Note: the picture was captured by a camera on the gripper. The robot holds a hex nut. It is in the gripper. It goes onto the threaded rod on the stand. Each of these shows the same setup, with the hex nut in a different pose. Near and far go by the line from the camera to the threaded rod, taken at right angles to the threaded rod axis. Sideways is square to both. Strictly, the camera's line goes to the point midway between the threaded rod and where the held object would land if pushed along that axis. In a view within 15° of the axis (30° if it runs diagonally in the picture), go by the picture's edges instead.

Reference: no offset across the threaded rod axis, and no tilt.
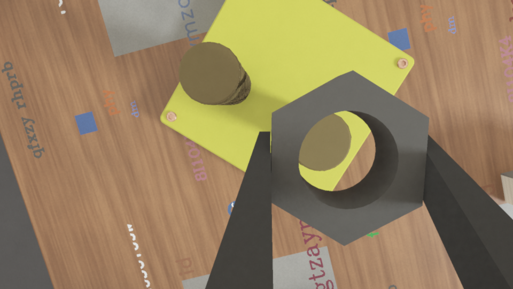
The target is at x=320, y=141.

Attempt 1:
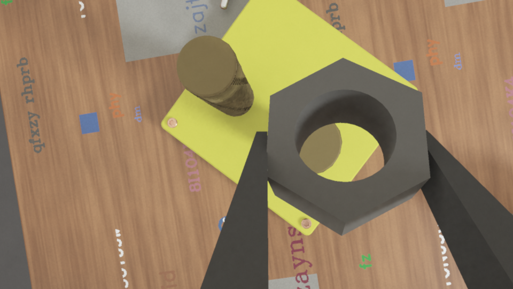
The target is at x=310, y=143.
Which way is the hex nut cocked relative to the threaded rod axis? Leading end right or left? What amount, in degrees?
6.1° right
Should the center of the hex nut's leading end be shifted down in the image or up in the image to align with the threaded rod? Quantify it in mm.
5 mm up
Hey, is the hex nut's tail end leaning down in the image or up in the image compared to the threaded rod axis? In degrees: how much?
21.4° up
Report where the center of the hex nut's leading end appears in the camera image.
x=340, y=160
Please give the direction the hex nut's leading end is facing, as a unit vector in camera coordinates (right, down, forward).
[0.15, 0.35, 0.92]

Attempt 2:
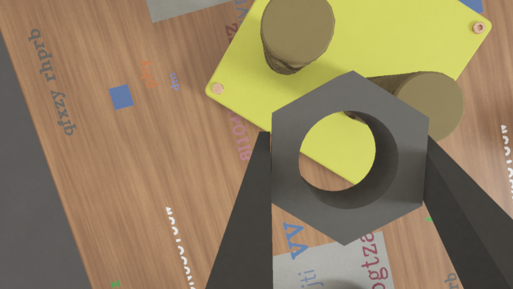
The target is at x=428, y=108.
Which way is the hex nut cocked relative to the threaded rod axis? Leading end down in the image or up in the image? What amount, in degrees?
2.3° down
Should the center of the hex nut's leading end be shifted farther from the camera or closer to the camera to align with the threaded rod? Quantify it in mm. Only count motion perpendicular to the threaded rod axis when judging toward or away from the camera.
21 mm farther
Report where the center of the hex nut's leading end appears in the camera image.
x=334, y=150
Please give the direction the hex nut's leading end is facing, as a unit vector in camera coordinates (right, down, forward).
[0.02, -0.13, 0.99]

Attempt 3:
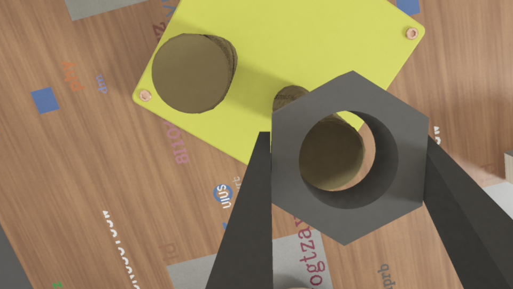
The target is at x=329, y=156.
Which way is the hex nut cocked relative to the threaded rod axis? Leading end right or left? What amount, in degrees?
3.1° right
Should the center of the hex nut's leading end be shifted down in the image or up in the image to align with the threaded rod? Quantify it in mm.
3 mm down
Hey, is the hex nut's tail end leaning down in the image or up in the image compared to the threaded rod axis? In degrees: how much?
9.3° up
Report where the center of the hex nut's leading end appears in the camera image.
x=334, y=150
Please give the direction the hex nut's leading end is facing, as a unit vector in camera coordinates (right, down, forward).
[0.02, -0.13, 0.99]

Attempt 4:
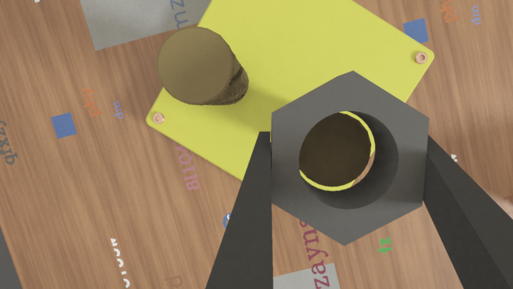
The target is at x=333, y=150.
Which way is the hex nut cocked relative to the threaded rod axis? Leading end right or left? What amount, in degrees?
0.3° left
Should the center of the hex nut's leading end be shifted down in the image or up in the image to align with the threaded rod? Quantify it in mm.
0 mm
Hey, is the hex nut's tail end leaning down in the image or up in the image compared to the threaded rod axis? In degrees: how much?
0.3° down
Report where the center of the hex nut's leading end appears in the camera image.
x=333, y=150
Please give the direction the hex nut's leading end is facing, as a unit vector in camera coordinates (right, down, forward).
[0.01, -0.14, 0.99]

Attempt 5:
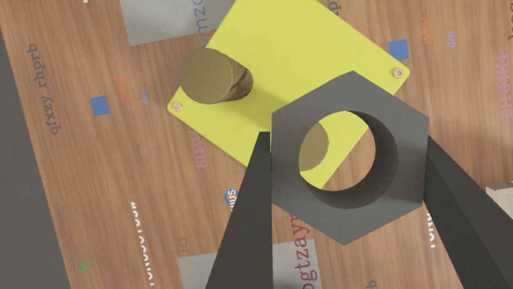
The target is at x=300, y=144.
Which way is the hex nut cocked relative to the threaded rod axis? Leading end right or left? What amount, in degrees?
2.9° left
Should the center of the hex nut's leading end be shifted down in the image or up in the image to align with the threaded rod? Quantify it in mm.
4 mm down
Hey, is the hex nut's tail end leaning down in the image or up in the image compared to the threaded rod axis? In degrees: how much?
1.7° up
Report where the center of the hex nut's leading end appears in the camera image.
x=334, y=150
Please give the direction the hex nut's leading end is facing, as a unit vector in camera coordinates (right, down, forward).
[0.02, -0.13, 0.99]

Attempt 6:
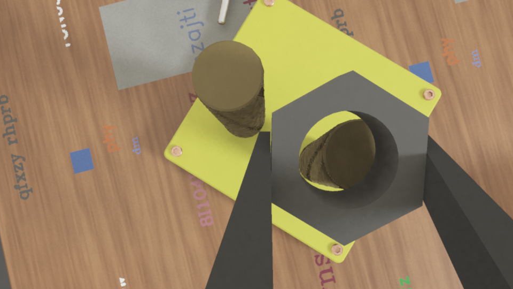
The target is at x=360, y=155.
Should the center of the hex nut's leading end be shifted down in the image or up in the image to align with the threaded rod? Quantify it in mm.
1 mm down
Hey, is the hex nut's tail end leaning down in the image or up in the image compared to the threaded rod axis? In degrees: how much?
10.3° down
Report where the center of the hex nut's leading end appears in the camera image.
x=334, y=150
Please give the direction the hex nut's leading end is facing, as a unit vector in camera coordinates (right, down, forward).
[0.02, -0.13, 0.99]

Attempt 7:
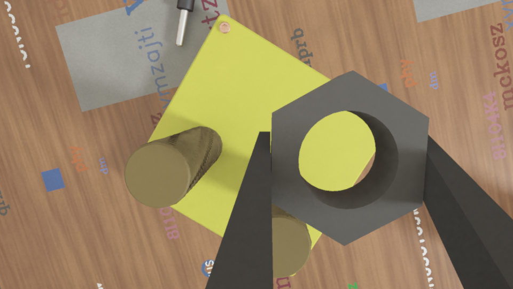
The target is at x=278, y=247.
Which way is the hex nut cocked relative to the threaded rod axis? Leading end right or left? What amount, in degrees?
0.0°
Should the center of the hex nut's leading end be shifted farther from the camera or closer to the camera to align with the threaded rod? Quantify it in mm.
23 mm farther
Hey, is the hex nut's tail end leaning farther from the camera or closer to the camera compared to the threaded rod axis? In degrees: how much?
0.0°
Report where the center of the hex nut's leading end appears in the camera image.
x=334, y=150
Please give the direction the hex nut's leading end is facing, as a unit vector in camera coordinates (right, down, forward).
[0.02, -0.13, 0.99]
